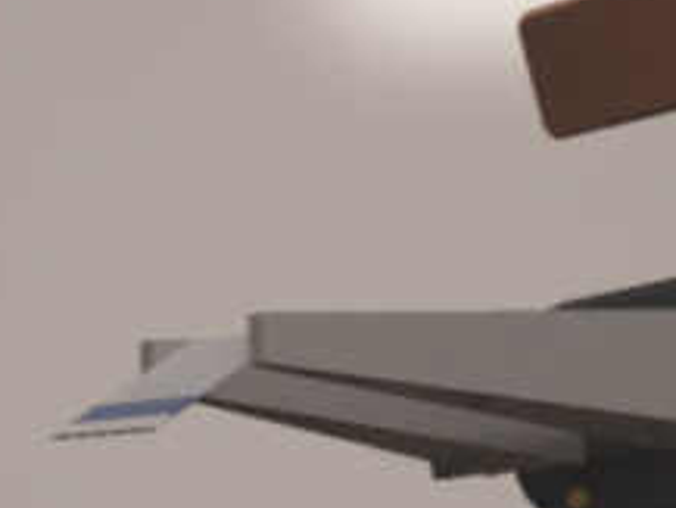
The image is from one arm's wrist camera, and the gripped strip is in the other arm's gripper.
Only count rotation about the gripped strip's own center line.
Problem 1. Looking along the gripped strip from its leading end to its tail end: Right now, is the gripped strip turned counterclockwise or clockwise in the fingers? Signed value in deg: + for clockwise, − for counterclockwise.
4.4
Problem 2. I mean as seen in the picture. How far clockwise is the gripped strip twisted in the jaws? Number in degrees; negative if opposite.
4.4
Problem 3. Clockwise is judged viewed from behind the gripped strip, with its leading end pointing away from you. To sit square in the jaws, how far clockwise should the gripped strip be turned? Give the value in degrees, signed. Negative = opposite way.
4.4
